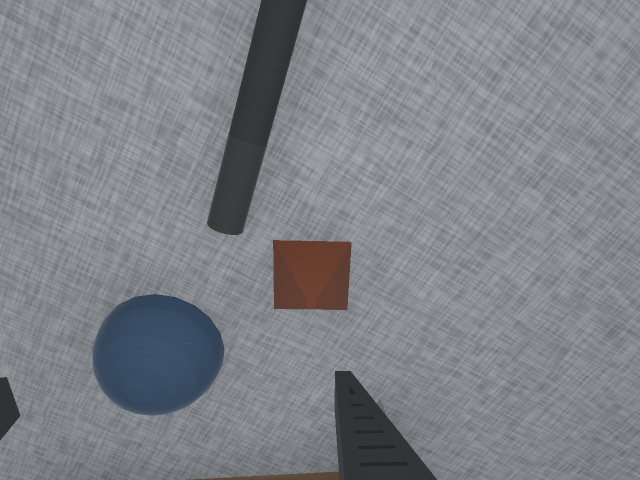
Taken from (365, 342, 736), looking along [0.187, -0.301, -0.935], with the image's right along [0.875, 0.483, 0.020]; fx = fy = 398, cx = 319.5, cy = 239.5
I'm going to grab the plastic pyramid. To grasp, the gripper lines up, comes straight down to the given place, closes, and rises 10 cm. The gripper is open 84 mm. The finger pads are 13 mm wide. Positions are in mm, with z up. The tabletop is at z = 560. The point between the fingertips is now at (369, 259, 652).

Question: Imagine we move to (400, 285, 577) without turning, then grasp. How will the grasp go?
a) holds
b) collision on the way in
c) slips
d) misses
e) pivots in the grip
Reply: d
